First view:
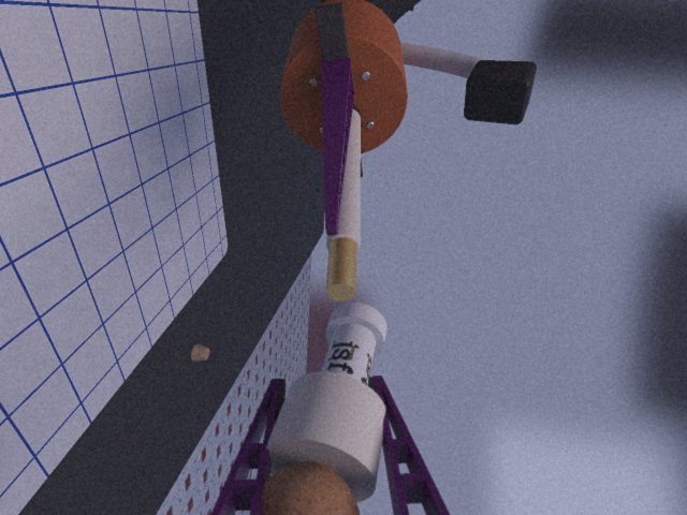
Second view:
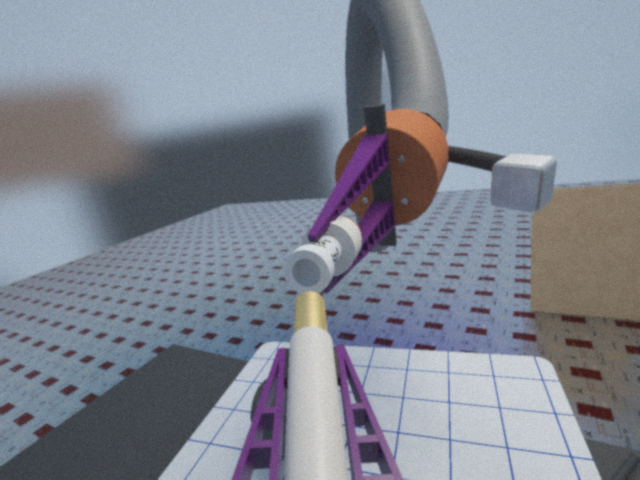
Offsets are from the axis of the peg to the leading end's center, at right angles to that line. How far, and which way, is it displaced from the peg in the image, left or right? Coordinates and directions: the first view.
7.3 mm right
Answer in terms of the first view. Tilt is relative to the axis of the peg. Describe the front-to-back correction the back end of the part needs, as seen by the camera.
Leaning away from the camera
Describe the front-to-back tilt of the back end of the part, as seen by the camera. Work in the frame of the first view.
Leaning toward the camera
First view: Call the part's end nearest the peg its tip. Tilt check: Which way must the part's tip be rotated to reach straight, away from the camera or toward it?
The tip must be rotated 18° toward the camera.
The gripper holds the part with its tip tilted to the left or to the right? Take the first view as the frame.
The tip is tilted to the right.
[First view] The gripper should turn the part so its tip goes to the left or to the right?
So the tip goes to the left.
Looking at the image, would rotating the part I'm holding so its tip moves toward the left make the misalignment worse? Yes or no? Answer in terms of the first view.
No
